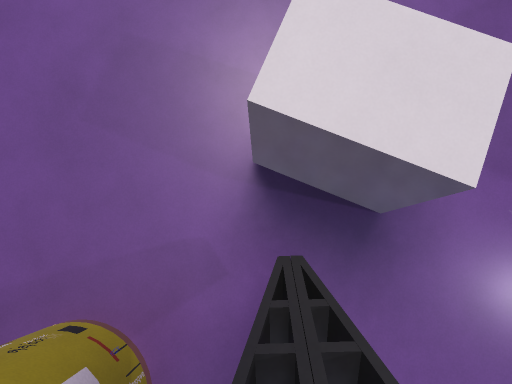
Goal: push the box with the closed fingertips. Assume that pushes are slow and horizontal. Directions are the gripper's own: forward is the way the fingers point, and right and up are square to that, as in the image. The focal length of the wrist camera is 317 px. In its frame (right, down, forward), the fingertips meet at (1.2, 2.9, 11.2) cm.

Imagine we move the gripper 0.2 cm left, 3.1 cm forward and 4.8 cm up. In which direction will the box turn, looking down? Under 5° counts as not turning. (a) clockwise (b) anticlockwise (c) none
a

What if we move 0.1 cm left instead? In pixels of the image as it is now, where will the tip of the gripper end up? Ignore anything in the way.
(288, 274)

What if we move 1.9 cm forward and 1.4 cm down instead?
(285, 274)

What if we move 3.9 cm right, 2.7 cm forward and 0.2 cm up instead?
(374, 229)
